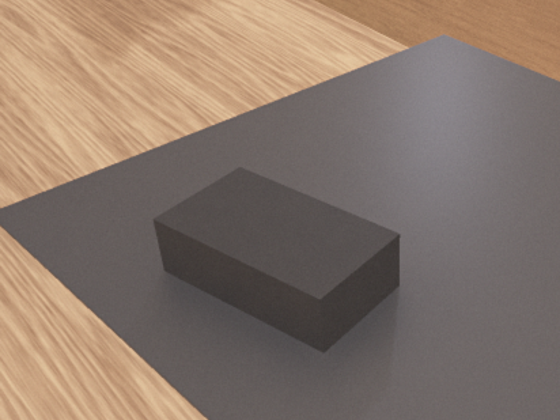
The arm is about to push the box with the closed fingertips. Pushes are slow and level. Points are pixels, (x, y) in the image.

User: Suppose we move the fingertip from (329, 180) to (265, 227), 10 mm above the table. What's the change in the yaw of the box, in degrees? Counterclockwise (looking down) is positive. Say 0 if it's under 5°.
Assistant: 12

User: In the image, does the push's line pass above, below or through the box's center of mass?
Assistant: Above it

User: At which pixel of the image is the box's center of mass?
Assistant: (278, 252)
